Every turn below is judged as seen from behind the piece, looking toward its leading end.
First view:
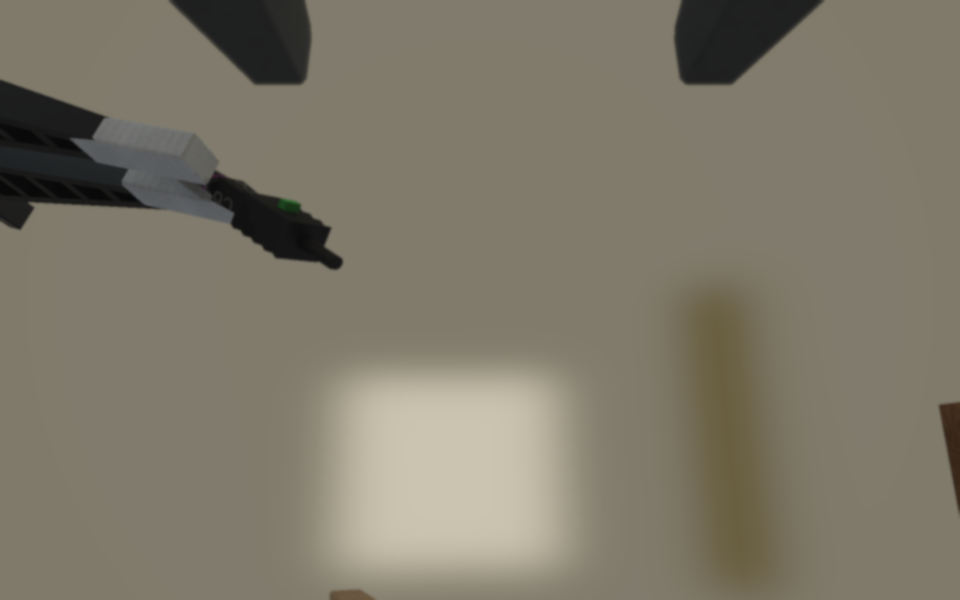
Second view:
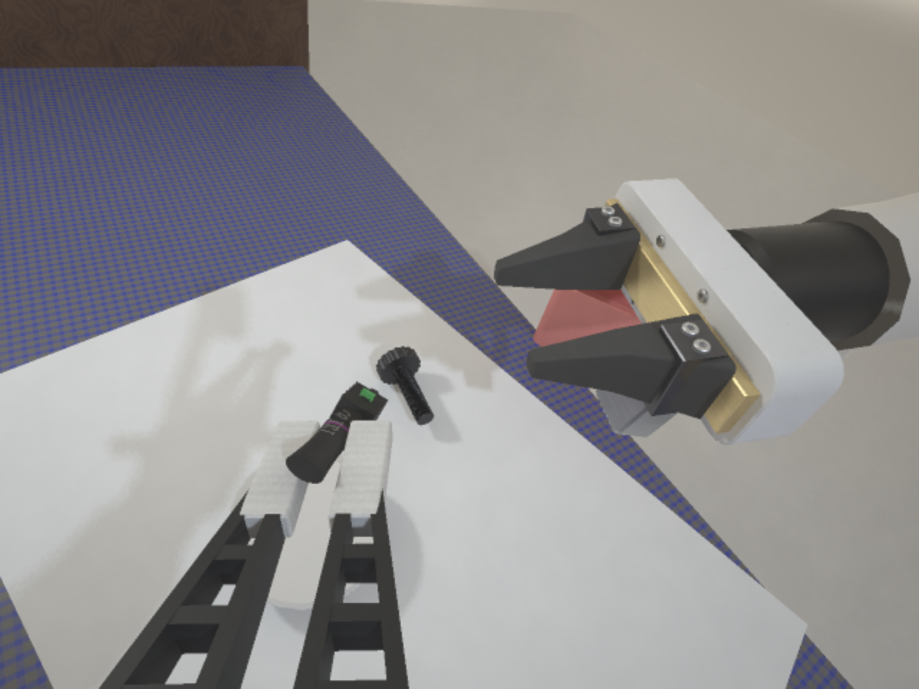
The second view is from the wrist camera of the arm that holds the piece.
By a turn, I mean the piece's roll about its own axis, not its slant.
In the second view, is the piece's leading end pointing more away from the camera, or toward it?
Away

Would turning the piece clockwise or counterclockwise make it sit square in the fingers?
Counterclockwise

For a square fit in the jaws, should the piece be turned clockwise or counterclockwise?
Counterclockwise
